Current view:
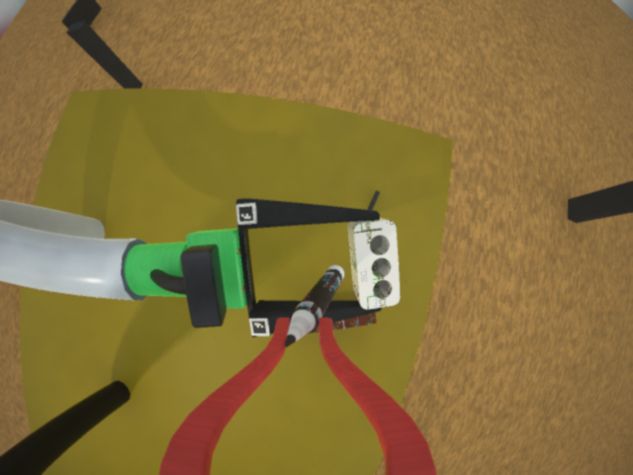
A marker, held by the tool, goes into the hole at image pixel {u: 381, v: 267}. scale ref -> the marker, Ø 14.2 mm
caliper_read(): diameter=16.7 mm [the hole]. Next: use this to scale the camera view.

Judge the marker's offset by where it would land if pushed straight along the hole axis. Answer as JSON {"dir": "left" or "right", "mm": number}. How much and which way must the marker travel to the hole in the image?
{"dir": "right", "mm": 37.7}
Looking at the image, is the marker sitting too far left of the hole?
Yes
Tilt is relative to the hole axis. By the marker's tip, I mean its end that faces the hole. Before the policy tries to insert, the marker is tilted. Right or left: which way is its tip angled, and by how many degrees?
Right, 14 degrees
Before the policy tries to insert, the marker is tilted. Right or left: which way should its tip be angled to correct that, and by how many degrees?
Left, 14 degrees
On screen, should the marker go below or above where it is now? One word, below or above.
above
